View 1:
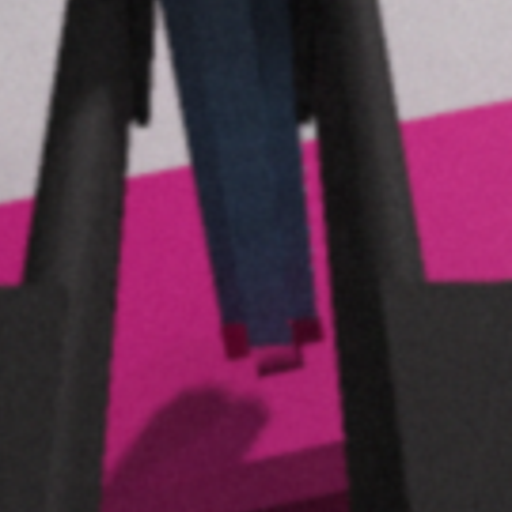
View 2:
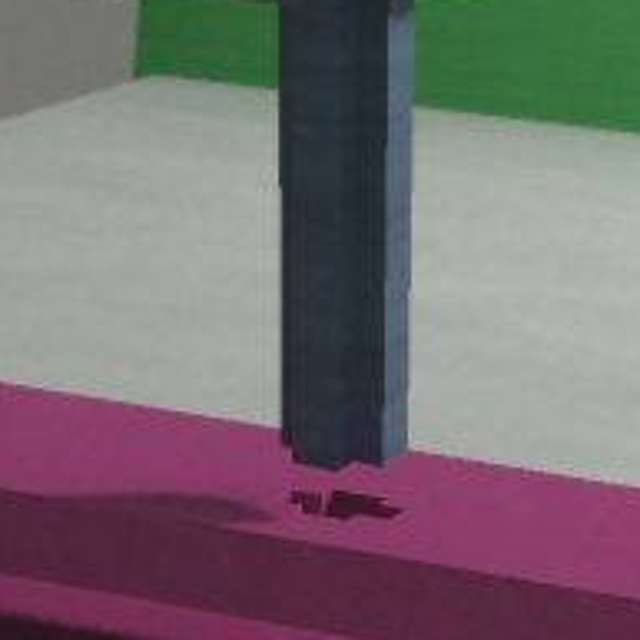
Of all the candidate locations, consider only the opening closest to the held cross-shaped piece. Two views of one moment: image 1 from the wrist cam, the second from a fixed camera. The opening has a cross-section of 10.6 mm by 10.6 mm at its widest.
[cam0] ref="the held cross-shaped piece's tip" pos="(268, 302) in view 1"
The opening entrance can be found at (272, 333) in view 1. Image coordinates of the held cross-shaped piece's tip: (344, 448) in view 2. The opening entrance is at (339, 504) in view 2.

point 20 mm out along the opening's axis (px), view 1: (253, 194)
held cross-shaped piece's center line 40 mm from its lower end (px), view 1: (234, 59)
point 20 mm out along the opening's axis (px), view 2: (363, 275)
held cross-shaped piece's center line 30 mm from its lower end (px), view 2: (346, 106)
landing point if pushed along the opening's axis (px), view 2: (338, 505)
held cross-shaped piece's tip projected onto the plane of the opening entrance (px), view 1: (272, 335)

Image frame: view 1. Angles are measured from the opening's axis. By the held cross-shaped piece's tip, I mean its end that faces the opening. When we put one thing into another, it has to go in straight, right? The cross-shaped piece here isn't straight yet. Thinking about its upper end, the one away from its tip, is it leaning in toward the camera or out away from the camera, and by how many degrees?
In toward the camera, 12 degrees.

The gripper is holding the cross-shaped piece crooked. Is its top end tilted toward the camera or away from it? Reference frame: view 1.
toward

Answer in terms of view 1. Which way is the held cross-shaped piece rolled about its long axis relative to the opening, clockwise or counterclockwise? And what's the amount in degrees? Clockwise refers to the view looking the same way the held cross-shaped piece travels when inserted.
clockwise, 10 deg

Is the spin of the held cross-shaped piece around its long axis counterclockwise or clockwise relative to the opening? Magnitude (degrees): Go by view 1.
clockwise, 10 deg
